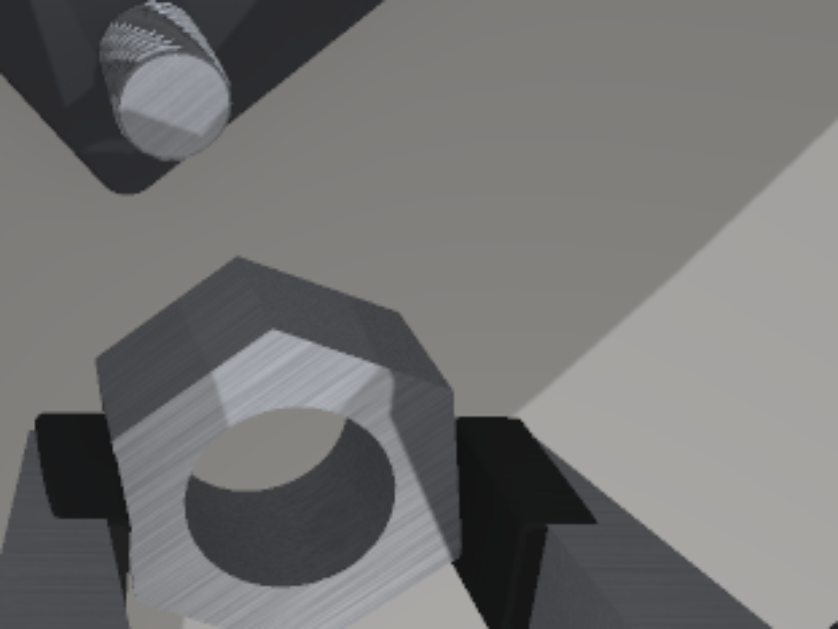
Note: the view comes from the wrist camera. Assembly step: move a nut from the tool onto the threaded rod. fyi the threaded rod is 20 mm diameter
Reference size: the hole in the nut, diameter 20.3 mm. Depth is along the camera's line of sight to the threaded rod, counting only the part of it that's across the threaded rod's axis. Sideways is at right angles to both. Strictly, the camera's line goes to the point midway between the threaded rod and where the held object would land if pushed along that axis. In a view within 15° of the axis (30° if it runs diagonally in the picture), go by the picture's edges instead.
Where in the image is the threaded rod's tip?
(174, 106)
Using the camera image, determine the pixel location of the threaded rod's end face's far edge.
(192, 153)
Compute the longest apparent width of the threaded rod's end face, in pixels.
110 px
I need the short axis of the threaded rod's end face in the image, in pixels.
101 px
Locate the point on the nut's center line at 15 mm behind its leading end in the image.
(285, 487)
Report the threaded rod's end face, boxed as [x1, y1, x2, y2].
[120, 54, 228, 157]
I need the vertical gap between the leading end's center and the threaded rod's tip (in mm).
90 mm
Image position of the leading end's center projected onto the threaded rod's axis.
(287, 374)
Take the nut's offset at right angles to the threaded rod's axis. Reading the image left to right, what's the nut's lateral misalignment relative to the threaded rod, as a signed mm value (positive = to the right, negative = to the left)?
-5 mm
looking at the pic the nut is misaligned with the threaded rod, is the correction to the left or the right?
to the right
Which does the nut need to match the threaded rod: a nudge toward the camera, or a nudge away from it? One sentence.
It needs a nudge toward the camera.
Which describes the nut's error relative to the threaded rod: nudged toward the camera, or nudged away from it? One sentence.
It's nudged away from the camera.
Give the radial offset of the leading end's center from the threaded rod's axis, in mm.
5 mm
